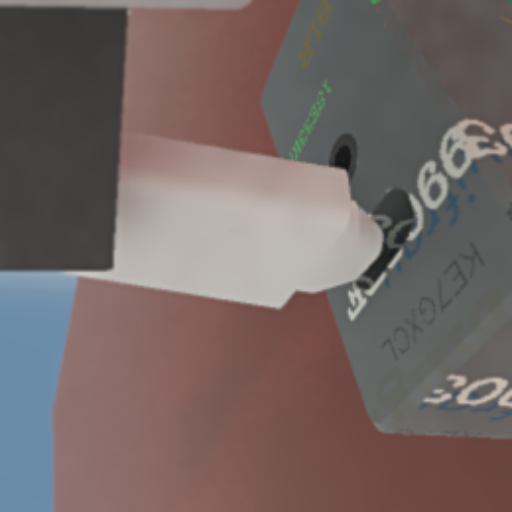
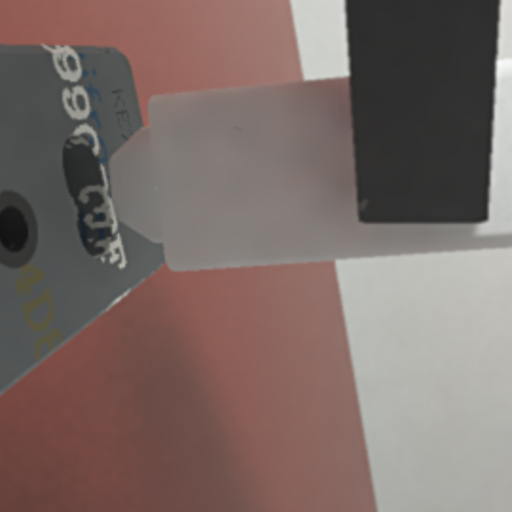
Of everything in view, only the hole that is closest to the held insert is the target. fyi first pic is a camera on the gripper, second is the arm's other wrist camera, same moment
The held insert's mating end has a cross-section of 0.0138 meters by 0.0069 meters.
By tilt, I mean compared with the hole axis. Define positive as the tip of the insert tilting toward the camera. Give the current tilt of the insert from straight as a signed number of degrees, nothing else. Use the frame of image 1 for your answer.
5
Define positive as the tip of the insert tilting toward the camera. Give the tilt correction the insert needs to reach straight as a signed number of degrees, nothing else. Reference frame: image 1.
-5
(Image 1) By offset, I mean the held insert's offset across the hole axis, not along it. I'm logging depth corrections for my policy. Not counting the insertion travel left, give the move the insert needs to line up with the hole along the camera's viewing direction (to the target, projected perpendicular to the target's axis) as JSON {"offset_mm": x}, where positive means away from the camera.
{"offset_mm": 2}
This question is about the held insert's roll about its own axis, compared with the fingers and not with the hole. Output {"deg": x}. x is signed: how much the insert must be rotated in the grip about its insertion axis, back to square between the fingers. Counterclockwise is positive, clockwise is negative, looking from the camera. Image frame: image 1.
{"deg": 27}
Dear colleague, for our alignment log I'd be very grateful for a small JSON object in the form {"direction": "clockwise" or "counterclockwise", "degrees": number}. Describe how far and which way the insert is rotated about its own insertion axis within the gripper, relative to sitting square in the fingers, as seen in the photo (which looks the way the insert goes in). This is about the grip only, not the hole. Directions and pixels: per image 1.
{"direction": "clockwise", "degrees": 27}
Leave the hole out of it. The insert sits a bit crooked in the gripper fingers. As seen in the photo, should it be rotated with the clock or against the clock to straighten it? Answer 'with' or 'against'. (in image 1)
against
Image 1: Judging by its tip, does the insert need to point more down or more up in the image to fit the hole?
up
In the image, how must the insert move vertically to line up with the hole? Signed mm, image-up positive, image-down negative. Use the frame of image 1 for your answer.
+2 mm
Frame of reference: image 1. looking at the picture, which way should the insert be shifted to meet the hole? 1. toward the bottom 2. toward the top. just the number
2
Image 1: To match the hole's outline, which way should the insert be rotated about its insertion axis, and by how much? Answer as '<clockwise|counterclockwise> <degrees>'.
counterclockwise 10
